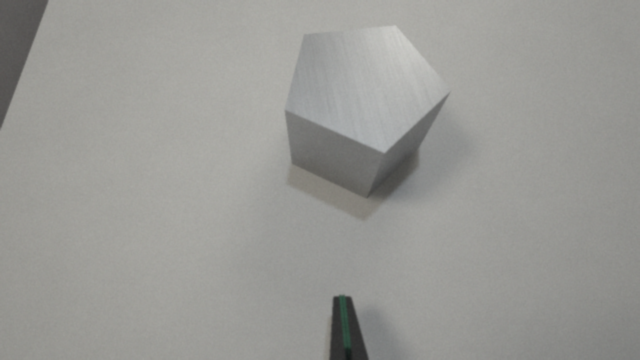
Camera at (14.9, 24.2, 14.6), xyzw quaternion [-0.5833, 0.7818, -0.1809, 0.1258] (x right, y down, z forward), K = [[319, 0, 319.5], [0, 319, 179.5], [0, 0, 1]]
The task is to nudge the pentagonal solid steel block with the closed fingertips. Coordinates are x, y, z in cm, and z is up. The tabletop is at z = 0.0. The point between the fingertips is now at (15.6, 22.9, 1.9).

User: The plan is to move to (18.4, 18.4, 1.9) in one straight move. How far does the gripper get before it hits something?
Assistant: All the way
